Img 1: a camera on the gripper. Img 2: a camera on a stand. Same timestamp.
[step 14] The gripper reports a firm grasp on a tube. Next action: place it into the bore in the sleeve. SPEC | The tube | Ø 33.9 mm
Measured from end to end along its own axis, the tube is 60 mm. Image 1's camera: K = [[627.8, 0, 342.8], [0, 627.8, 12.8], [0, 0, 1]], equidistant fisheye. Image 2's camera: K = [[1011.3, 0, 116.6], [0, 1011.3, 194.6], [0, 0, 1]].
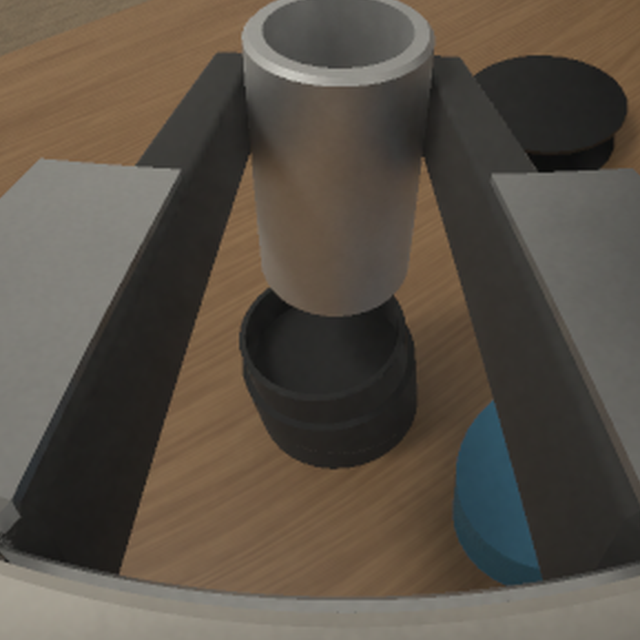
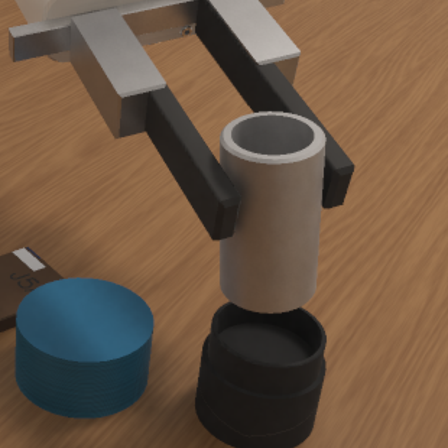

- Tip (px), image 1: (335, 257)
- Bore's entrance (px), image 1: (321, 329)
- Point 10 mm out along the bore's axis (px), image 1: (315, 306)
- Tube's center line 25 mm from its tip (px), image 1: (336, 178)
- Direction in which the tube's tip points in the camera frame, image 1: [-0.02, 0.89, 0.45]
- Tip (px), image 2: (267, 283)
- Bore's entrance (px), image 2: (268, 329)
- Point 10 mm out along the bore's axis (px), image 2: (272, 307)
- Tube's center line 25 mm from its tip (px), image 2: (269, 224)
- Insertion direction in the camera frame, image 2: [-0.07, 0.86, 0.50]
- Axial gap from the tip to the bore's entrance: 24.5 mm
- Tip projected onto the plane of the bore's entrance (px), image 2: (258, 337)
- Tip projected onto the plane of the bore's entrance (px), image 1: (346, 318)
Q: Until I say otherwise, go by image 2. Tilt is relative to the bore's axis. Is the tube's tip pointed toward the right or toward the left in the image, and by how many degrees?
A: Toward the right, 6.3°
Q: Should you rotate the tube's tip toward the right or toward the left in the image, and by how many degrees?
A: Toward the left, 6.3°
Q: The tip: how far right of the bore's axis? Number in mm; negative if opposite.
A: -3.4
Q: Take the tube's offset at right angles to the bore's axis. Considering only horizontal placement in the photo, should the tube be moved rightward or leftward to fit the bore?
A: It should be moved rightward.
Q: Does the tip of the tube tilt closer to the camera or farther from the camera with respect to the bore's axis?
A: Farther
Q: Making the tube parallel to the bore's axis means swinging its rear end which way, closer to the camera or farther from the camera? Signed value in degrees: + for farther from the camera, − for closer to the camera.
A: 3.5
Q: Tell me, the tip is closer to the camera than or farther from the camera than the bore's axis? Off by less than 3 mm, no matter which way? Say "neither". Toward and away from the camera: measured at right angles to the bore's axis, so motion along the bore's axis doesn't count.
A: Closer
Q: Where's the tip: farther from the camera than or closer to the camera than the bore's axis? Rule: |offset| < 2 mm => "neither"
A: Closer
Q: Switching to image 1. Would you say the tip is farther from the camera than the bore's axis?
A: Yes
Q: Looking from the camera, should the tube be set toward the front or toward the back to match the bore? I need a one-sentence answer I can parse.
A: It should be set toward the front.
